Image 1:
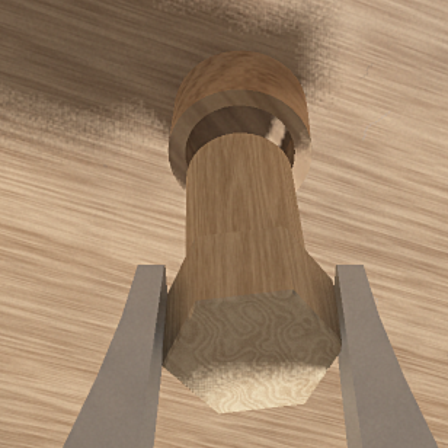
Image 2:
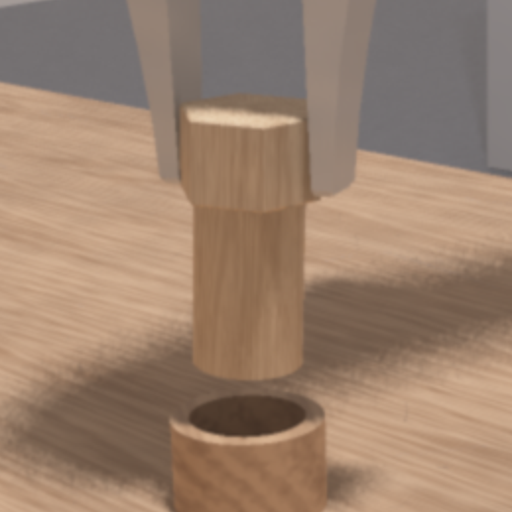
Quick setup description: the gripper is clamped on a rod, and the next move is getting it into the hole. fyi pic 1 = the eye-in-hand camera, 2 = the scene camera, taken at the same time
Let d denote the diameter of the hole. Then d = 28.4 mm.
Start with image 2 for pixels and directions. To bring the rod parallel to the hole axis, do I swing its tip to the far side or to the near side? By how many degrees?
1.3 degrees to the near side
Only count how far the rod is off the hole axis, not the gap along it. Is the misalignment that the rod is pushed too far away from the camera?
Yes
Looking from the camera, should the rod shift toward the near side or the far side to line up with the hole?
Near side
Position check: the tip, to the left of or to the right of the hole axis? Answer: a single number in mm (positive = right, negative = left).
0.6
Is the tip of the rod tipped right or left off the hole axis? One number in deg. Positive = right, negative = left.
-2.7
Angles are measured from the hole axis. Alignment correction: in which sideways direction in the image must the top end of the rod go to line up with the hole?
Left
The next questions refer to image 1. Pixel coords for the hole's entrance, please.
x=240, y=154
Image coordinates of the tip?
x=239, y=179
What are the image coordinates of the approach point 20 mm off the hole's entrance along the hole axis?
x=239, y=198
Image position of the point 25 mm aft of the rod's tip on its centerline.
x=244, y=241
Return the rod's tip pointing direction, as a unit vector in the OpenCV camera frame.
[-0.05, -0.63, 0.78]
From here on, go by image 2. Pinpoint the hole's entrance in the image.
x=247, y=415
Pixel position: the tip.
x=247, y=360
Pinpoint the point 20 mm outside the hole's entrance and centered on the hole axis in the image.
x=244, y=336
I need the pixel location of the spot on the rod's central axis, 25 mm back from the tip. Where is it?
x=248, y=260
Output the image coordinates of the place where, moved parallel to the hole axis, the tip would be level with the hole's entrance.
x=249, y=414
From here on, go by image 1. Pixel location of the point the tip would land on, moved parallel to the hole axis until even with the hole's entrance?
x=240, y=150
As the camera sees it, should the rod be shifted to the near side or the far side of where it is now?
the far side
